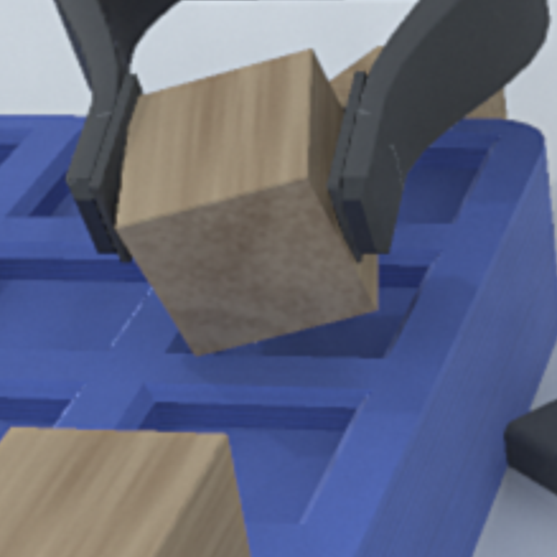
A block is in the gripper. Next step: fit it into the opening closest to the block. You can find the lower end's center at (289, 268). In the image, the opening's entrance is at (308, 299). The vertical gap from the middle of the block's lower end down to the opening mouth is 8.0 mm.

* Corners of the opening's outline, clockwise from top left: (243, 251), (428, 254), (378, 351), (181, 346)
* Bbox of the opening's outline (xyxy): [181, 251, 428, 351]
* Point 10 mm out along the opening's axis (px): (298, 241)
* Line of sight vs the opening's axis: 62 deg
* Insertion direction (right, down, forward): [0.07, 0.84, 0.54]
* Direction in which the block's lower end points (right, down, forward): [0.27, 0.62, 0.74]
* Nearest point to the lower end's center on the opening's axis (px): (300, 253)
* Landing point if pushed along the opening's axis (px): (297, 314)
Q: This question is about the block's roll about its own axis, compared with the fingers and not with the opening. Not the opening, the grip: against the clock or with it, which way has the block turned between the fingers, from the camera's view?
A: against
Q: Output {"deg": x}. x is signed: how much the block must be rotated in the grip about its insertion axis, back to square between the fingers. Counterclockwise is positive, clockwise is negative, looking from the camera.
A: {"deg": -10}
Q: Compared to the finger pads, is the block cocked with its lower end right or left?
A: Right
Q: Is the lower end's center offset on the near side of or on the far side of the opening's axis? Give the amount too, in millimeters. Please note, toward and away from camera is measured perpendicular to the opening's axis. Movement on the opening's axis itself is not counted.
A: Near side, 4.4 mm
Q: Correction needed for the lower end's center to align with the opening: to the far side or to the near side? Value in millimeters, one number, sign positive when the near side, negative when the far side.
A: -4.4
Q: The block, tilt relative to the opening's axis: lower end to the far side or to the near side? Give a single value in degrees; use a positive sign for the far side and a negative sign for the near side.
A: 14
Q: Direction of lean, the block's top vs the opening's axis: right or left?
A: Left
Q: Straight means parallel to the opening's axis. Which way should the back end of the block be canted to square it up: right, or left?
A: It should be canted right.
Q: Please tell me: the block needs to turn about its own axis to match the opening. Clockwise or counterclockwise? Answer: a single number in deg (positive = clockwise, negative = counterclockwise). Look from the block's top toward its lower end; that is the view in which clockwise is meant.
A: 11
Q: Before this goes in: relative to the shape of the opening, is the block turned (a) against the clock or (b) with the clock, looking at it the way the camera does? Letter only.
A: a
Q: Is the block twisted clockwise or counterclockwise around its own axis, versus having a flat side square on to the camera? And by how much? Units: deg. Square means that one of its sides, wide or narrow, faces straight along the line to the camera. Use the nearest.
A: Clockwise, 21 deg
